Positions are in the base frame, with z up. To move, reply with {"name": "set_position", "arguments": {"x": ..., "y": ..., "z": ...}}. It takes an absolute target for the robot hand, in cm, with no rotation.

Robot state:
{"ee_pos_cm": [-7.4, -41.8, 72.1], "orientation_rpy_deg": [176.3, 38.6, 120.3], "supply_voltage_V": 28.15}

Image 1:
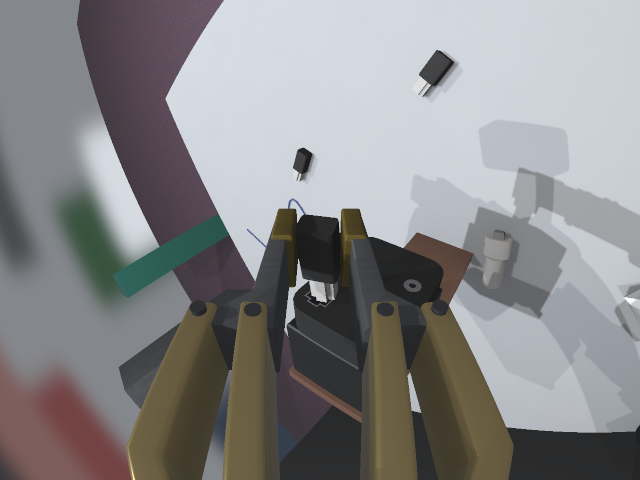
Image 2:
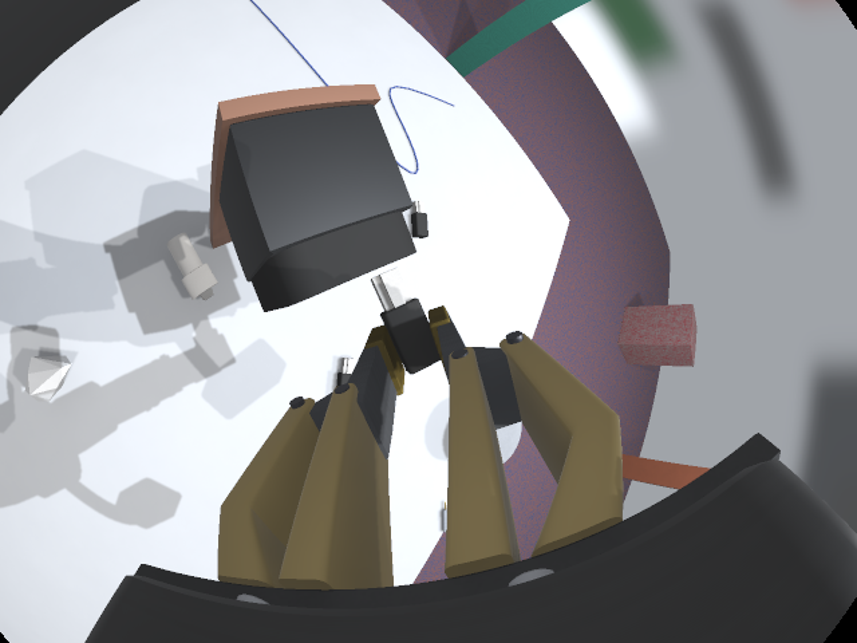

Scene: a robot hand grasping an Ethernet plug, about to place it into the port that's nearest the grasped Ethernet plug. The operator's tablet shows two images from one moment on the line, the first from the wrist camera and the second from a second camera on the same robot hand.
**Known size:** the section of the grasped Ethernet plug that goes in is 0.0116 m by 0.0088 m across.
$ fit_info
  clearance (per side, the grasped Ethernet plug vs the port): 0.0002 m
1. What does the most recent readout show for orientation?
[176.3, 38.6, 120.3]
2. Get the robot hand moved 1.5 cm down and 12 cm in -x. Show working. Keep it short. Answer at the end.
Now at [-7.4, -41.8, 72.1]
Move by [-12.0, 0.0, -1.5]
x: -7.4 - 12.0 = -19.4
y: -41.8 + 0.0 = -41.8
z: 72.1 - 1.5 = 70.6
Answer: {"name": "set_position", "arguments": {"x": -19.4, "y": -41.8, "z": 70.6}}
